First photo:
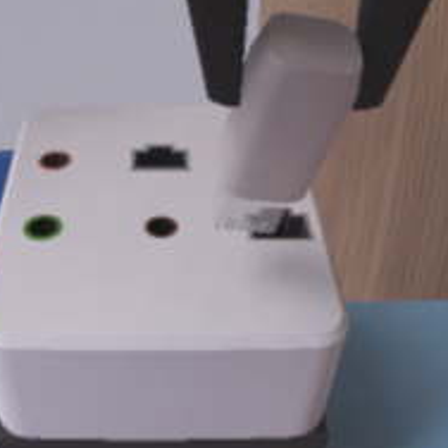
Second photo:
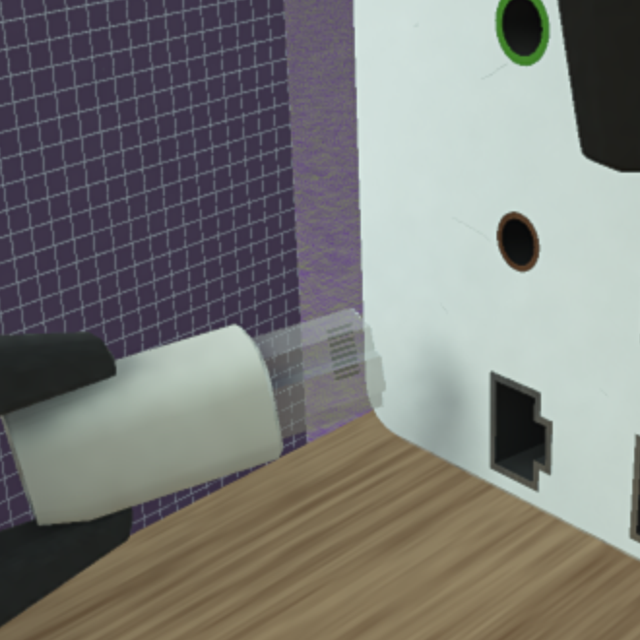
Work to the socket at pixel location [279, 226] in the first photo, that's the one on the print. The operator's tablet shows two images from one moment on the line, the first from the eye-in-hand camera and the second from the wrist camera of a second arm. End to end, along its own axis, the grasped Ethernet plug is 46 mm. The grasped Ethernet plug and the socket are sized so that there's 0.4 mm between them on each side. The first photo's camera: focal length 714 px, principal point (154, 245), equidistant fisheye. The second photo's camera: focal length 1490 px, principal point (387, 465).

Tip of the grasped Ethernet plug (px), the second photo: (368, 356)
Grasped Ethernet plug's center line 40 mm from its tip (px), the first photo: (302, 72)
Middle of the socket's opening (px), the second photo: (514, 431)

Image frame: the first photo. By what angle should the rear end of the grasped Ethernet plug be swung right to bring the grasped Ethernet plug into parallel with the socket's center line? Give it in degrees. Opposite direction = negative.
-11

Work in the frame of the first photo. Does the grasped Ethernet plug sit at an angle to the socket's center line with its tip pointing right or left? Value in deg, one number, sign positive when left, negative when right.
+11
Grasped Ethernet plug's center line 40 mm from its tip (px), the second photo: (69, 450)

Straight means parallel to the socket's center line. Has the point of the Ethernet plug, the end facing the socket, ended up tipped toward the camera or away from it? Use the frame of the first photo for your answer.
Away from it

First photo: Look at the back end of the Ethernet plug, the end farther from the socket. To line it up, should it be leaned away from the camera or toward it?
Away
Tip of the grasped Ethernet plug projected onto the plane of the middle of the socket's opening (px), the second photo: (448, 329)
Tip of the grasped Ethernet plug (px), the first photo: (242, 217)
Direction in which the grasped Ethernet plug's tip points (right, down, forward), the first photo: [-0.13, 0.51, 0.85]

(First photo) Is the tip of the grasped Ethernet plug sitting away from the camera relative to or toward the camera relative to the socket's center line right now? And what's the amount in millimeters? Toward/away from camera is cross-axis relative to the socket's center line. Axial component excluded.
Toward, 15.0 mm
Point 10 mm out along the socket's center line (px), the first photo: (284, 191)
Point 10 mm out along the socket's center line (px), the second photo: (458, 454)
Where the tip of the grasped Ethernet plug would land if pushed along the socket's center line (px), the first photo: (237, 268)
